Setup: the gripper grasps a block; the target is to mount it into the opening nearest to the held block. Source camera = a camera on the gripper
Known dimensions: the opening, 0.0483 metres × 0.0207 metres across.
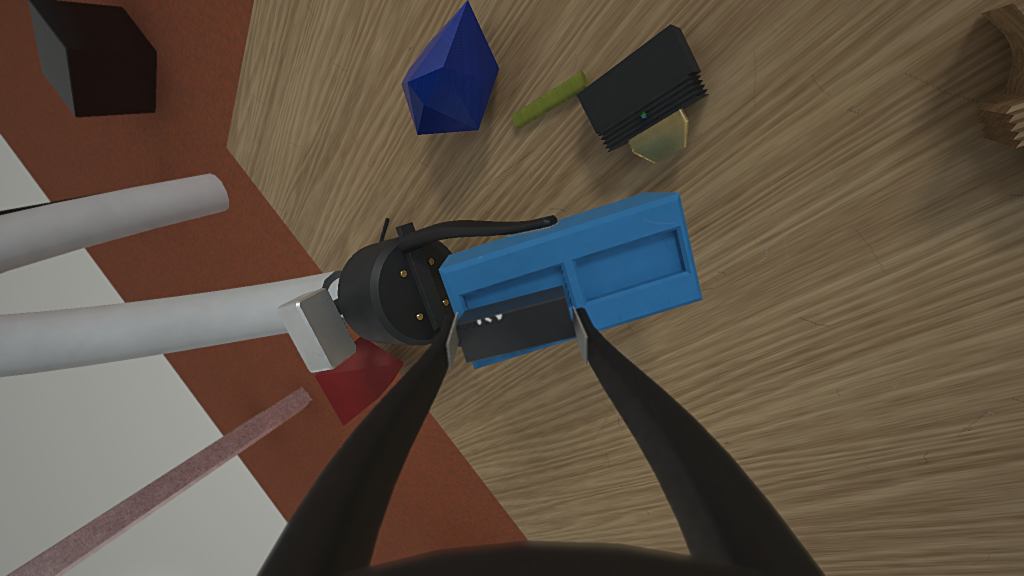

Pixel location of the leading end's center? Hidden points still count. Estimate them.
(518,315)
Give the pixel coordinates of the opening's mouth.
(518,302)
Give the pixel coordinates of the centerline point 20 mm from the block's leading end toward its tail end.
(515,328)
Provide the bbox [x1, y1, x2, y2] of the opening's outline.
[462, 266, 573, 337]
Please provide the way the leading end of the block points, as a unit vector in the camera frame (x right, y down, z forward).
[0.10, -0.17, 0.98]
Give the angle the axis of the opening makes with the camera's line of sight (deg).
16°
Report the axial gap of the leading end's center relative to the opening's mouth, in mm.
15.1 mm
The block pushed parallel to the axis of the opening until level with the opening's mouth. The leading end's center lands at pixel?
(516,305)
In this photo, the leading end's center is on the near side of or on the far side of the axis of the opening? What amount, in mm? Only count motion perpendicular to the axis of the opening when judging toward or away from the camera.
far side, 1.5 mm
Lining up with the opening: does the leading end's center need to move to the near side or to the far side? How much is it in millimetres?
near side, 1.5 mm
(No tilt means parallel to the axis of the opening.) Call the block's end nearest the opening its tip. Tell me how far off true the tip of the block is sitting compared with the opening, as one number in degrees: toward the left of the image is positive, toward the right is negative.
-6°
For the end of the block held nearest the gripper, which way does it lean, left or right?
left
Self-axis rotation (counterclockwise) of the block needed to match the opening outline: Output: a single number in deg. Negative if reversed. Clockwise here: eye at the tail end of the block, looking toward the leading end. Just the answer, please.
1
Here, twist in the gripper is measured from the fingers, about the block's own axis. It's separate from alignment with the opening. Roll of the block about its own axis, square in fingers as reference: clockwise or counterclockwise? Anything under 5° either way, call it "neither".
counterclockwise
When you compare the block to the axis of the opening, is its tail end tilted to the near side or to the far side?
near side
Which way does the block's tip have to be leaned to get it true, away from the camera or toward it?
Toward
